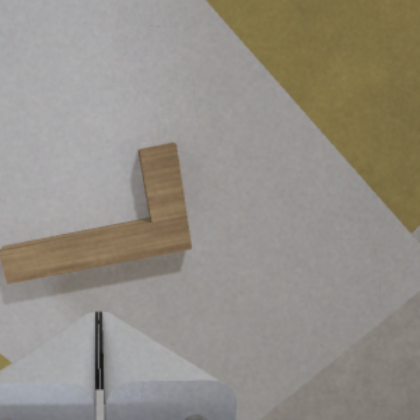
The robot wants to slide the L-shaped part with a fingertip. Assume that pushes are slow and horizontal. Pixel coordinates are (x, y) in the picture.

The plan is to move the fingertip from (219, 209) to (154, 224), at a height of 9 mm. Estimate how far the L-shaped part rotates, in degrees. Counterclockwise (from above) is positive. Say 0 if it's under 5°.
0
